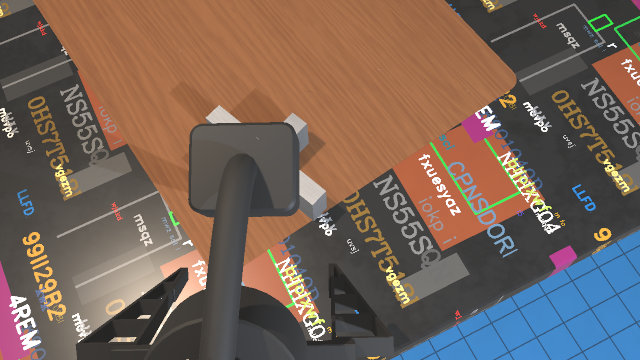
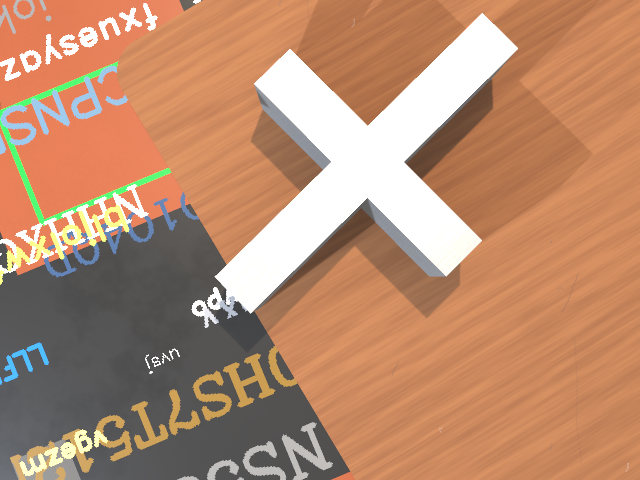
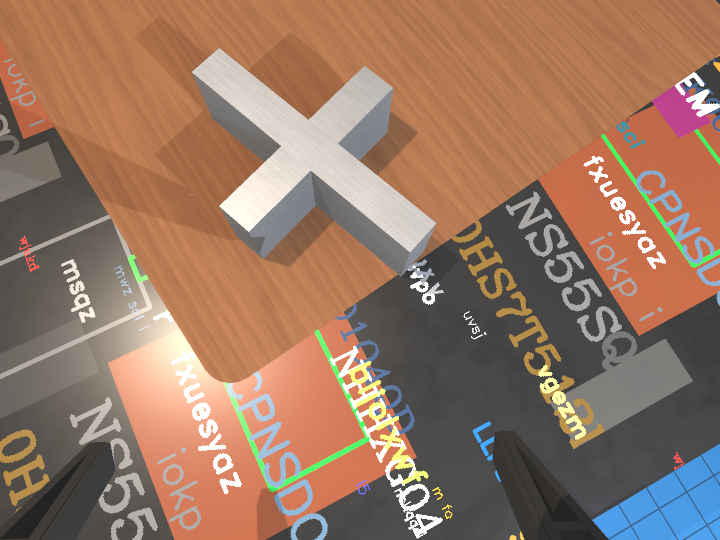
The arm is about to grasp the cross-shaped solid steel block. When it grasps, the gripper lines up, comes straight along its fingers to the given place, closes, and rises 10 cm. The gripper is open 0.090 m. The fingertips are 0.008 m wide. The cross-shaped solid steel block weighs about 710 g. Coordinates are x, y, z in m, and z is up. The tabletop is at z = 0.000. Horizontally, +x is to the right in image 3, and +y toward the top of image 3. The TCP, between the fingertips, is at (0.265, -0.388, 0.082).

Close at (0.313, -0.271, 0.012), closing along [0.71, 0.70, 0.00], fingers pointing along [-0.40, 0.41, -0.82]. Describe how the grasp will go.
A finger hits the cross-shaped solid steel block on the way in.
